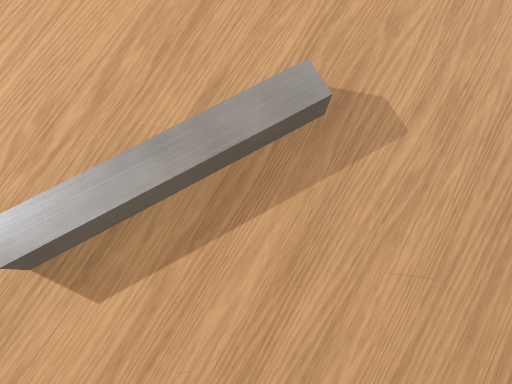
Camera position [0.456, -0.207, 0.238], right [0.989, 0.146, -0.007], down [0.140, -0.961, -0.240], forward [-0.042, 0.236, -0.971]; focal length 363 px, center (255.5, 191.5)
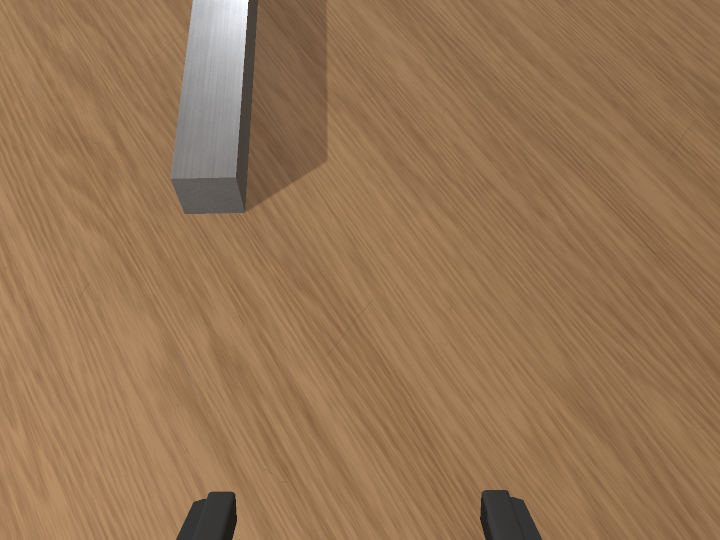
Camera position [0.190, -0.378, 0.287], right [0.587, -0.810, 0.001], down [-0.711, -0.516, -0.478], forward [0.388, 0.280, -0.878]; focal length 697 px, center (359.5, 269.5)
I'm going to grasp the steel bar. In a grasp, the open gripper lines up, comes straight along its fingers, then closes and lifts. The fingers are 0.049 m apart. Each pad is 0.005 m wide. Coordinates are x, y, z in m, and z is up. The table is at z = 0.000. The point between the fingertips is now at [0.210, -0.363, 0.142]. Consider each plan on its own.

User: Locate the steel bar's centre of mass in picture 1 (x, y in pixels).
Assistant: [169, 163]

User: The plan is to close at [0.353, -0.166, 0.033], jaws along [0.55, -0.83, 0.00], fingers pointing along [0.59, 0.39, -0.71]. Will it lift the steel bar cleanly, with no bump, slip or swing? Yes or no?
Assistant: No

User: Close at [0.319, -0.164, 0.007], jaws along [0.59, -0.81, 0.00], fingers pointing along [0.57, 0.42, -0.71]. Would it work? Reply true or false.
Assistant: false
